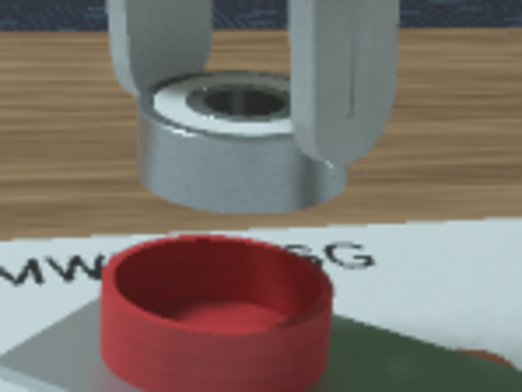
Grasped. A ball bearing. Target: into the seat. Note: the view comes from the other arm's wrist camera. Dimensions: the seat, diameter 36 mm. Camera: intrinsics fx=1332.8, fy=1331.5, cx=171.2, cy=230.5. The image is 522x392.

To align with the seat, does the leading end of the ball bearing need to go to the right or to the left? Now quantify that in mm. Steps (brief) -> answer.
Lower end at [241, 171], seat at [217, 280]
Gap along the axis ≈ 19.0 mm
Pushed straight in, it lands at [234, 274]
Its miss has a component of 16.1 px to the right
Scale that way ≈ 5.78 px/mm
Offset = 16.1 / 5.78 = 2.8 mm
So: 2.8 mm left
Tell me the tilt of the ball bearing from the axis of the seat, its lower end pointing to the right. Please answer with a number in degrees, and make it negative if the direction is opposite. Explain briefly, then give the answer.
Lower end at [241, 171]
10 mm back along its center line: [243, 115]
If it were straight, that would be at [245, 115]
The difference has a component of 1.5 px to the left
At about 6.05 px/mm, that's 1.5 / 6.05 = 0.2 mm
Its back end leans asin(0.2 / 10) = 1° that way, so its lower end points to the right
So: 1
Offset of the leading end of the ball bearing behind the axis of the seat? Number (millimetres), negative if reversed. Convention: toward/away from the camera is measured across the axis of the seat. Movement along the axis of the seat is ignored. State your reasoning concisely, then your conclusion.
Lower end at [241, 171], seat at [217, 280]
Gap along the axis ≈ 19.0 mm
Pushed straight in, it lands at [234, 274]
Its miss has a component of 7.3 px away from the viewer
Scale that way ≈ 2.42 px/mm
Offset = 7.3 / 2.42 = 3.0 mm
So: 3.0
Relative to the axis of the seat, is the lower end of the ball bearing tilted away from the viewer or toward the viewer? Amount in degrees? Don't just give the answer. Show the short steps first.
If it were straight, the ball bearing would be seen about 70° from end-on
It's seen about 68° from end-on
Its back end leans 70 - 68 = 2° toward the viewer, so its lower end points away from the viewer
So: 2° away
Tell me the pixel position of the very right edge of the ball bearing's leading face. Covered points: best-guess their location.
[347, 176]
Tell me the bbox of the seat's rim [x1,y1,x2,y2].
[113, 238, 321, 327]
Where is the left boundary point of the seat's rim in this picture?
[113, 272]
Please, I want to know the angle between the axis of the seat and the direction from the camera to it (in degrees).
65
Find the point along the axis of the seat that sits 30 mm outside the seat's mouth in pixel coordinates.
[228, 114]
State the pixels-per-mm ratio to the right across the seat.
5.8
